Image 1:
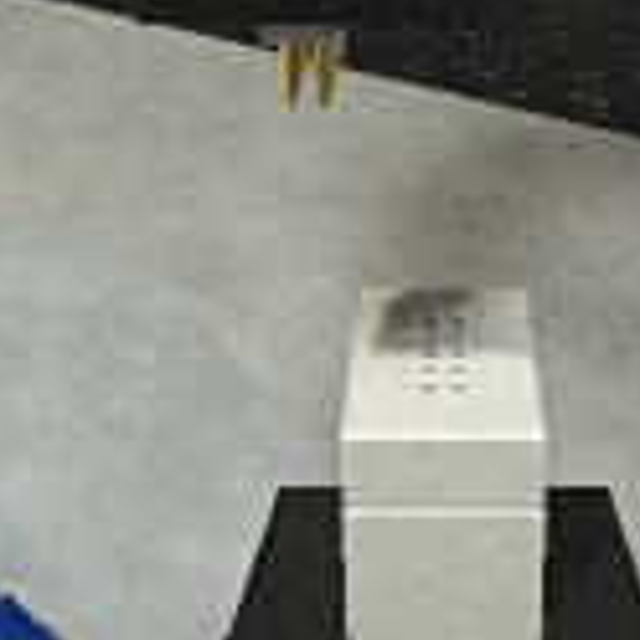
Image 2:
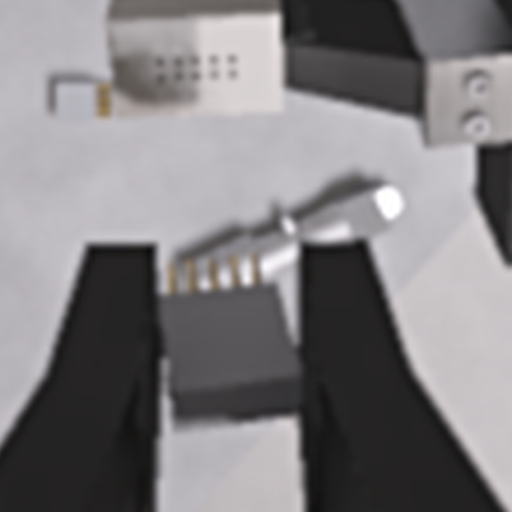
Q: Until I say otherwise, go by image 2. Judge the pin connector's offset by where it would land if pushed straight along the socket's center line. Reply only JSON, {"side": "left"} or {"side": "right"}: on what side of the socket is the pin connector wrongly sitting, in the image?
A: {"side": "right"}
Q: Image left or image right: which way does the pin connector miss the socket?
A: Image right
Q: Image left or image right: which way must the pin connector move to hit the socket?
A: Image left
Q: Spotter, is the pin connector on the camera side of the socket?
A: No
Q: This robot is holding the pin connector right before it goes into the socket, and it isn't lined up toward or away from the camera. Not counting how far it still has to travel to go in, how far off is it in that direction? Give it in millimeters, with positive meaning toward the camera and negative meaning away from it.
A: -10.0 mm
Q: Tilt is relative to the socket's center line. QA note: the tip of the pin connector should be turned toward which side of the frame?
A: Right
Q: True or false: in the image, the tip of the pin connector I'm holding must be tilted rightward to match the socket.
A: True
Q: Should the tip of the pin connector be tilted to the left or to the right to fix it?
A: The tip should be tilted to the right.
